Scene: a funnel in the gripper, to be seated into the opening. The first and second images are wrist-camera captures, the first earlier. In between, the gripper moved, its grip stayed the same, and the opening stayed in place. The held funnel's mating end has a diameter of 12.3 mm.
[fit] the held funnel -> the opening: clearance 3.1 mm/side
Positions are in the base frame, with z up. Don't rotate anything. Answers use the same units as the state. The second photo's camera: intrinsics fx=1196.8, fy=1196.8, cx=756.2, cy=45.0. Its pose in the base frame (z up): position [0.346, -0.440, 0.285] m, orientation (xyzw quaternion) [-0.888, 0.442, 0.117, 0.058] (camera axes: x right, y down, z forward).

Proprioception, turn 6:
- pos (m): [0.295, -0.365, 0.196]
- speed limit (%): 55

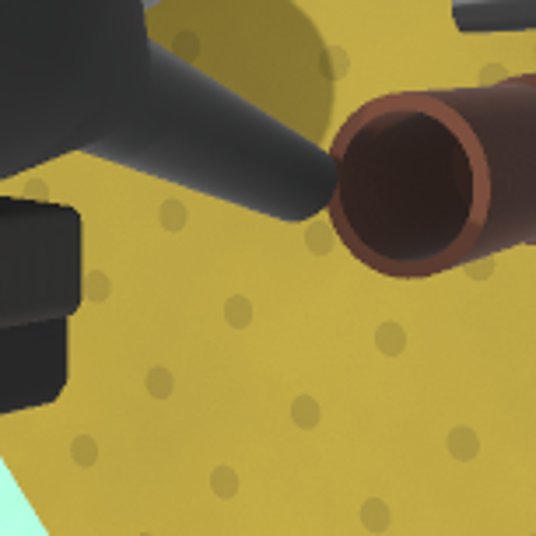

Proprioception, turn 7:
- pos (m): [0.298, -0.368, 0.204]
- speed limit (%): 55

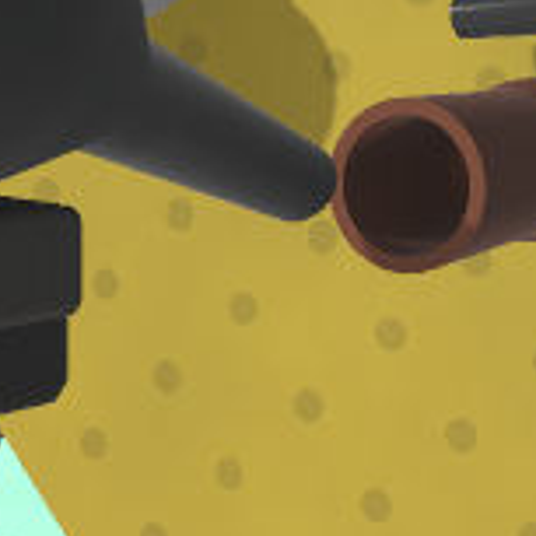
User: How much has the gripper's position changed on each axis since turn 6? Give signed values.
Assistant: [0.003, -0.003, 0.008]

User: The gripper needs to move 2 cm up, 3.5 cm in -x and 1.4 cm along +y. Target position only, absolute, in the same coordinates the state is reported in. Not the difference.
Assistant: [0.263, -0.354, 0.224]
